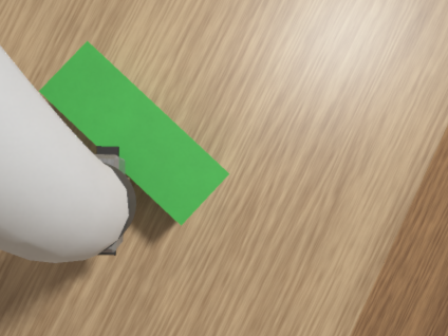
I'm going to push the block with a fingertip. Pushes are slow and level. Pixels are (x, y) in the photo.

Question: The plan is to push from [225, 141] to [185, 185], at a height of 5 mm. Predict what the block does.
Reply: It slides, and turns clockwise by about 30° (seen from above).
